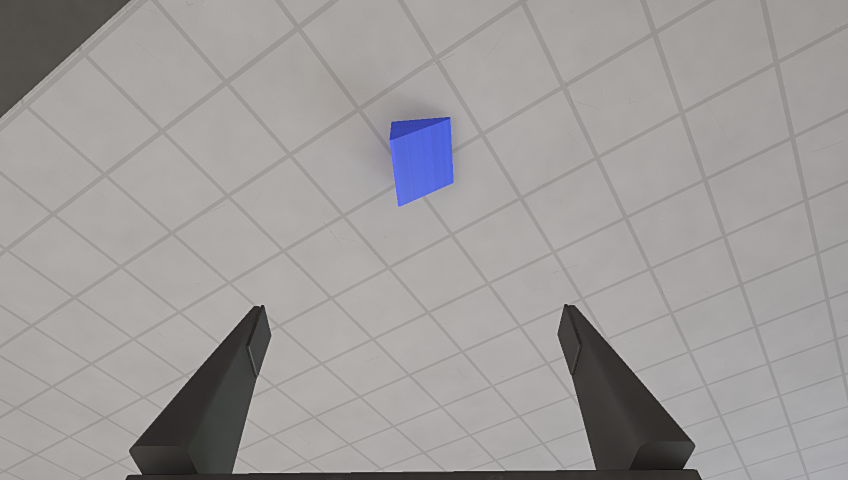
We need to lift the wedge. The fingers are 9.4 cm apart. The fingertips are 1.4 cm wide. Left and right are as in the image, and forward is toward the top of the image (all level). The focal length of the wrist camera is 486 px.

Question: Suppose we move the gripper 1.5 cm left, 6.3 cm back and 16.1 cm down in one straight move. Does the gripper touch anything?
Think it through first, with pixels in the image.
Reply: Path of the gripper's tip: [415, 319] to [392, 217]
Height above the table: 17.3 cm to 1.2 cm
Nothing is in the way.
Answer: No.
